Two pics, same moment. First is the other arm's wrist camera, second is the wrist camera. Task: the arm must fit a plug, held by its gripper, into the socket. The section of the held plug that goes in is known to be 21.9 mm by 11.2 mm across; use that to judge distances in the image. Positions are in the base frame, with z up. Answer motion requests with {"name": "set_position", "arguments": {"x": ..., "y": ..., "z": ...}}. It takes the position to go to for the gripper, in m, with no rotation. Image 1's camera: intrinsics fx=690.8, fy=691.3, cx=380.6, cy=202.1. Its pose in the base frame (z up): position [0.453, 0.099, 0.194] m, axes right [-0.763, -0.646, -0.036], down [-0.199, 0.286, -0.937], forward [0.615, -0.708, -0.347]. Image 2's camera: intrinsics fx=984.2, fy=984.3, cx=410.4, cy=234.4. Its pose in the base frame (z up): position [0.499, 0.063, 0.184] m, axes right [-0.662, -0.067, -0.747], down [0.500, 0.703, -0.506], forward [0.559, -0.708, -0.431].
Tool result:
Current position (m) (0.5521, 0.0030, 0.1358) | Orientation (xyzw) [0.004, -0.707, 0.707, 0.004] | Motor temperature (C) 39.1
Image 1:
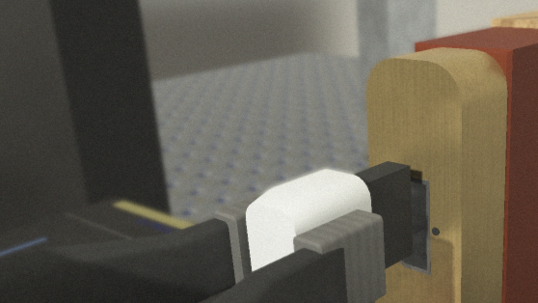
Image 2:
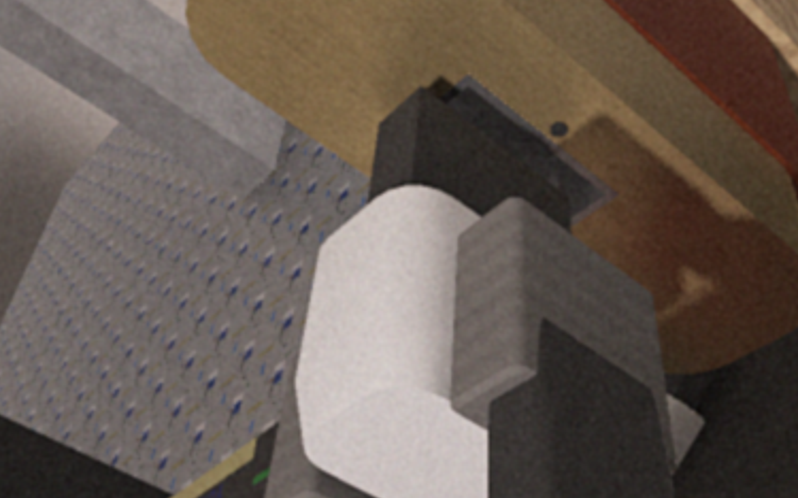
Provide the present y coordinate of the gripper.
0.0030

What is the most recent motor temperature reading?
39.1 C

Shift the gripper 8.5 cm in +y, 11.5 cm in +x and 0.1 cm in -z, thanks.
{"name": "set_position", "arguments": {"x": 0.6671, "y": 0.0880, "z": 0.1348}}
